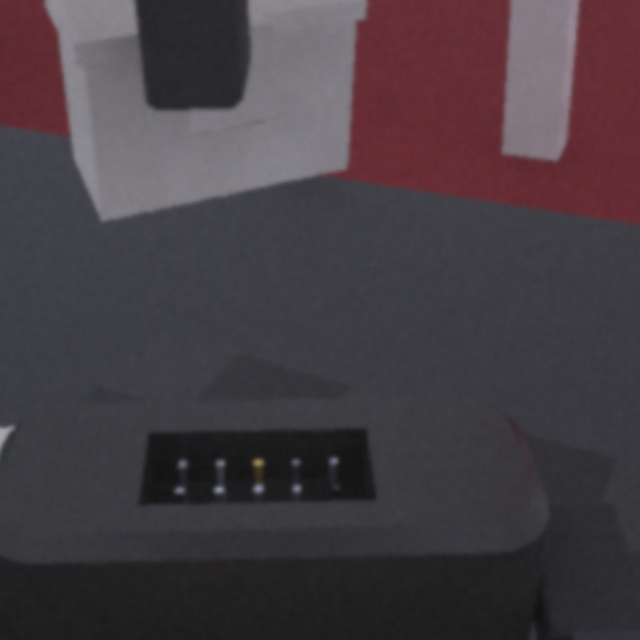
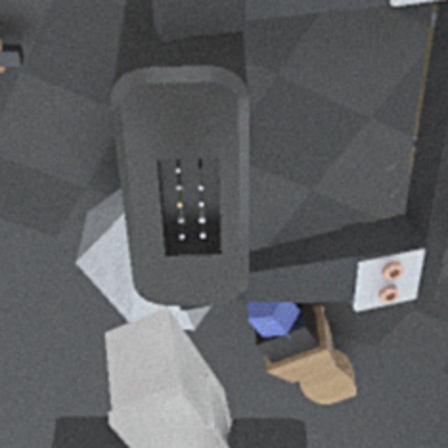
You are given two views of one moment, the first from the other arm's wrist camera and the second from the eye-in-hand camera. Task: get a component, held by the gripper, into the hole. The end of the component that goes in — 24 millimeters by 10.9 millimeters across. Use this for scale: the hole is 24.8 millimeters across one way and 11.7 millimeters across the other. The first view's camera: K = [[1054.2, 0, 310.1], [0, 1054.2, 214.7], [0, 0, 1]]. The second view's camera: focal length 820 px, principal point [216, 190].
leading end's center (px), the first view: [210, 165]
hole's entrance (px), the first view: [258, 464]
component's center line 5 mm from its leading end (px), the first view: [209, 121]
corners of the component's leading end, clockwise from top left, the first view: [74, 160], [303, 115], [347, 170], [102, 224]
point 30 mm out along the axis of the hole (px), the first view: [255, 221]
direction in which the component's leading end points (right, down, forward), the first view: [-0.03, 0.80, 0.59]
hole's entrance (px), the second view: [190, 209]
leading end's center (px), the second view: [167, 361]
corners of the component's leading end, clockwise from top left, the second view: [105, 331], [167, 305], [223, 388], [167, 410]
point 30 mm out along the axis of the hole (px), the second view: [189, 324]
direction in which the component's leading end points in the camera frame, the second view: [-0.17, -0.61, 0.78]
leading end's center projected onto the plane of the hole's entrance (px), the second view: [172, 226]
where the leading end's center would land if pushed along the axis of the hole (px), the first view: [219, 442]
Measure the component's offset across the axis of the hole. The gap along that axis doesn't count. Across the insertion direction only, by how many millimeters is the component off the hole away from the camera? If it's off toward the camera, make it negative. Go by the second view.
+4.6 mm
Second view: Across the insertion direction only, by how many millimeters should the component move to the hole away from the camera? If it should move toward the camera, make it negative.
-4.6 mm
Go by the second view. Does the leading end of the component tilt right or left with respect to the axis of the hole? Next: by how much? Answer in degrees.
9° left
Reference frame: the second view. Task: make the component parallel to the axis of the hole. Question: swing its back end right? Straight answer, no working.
no
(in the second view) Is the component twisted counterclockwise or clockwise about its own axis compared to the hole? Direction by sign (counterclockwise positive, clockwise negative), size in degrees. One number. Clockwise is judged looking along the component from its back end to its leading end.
21
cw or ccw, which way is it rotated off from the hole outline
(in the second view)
ccw
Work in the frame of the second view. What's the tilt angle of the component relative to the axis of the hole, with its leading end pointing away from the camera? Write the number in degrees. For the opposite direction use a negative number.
1
